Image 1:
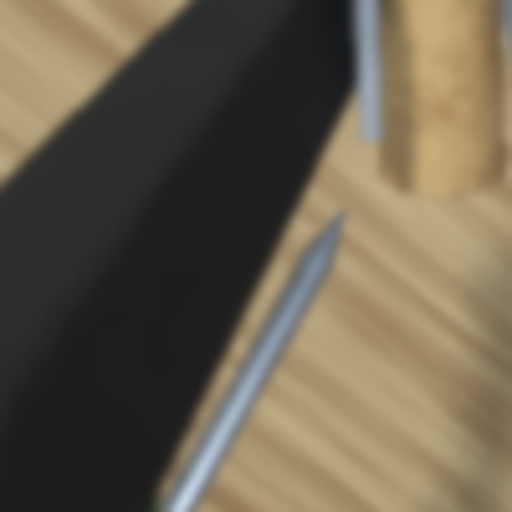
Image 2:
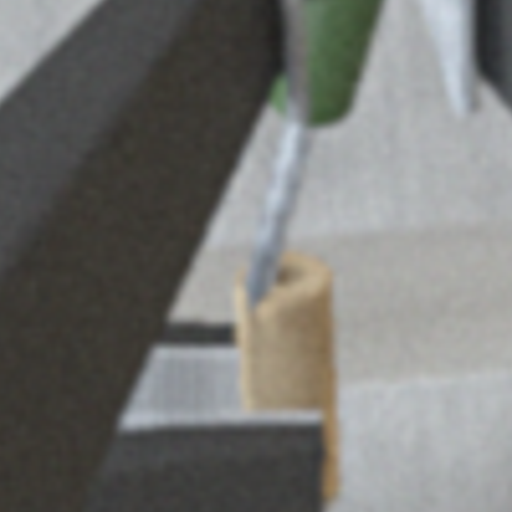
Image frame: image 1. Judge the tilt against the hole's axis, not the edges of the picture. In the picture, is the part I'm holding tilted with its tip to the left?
No
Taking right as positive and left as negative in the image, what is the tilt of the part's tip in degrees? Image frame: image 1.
28°
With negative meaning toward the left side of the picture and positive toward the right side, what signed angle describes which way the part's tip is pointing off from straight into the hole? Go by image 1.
+28°
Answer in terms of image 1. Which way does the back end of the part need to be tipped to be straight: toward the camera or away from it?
The back end needs to be tipped toward the camera.
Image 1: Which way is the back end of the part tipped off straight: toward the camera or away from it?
The back end is tipped away from the camera.
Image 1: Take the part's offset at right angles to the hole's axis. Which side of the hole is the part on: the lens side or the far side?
the lens side
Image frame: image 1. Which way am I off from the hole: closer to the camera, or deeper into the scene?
Closer to the camera.
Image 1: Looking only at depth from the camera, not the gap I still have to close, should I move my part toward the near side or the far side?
Toward the far side.
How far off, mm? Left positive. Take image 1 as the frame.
9 mm
